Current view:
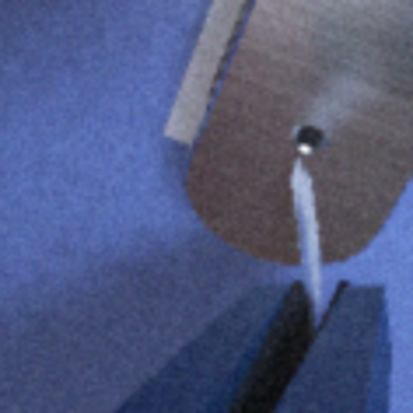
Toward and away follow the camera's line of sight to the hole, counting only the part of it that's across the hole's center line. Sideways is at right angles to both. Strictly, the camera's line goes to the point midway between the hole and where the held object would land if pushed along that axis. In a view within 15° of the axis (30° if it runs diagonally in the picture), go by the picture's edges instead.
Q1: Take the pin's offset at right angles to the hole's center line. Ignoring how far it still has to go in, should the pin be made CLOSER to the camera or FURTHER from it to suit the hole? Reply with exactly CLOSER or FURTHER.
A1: CLOSER

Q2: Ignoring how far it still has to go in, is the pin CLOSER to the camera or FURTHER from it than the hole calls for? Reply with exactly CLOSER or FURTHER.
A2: FURTHER

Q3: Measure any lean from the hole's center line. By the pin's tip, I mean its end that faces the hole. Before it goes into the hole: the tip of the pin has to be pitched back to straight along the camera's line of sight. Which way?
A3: Away from the lens

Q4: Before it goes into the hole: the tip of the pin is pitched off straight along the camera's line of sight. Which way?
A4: Toward the lens

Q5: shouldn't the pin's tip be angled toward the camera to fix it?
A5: no

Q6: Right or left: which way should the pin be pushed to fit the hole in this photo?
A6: It should be pushed to the right.

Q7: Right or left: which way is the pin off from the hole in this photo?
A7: It's off to the left.

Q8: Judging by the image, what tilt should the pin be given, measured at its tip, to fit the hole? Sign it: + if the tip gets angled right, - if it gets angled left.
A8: 17°

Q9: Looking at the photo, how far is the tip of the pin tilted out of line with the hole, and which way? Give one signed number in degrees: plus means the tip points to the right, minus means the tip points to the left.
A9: -17°

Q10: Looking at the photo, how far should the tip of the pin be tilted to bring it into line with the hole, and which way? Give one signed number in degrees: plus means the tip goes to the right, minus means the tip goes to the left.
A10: 17°
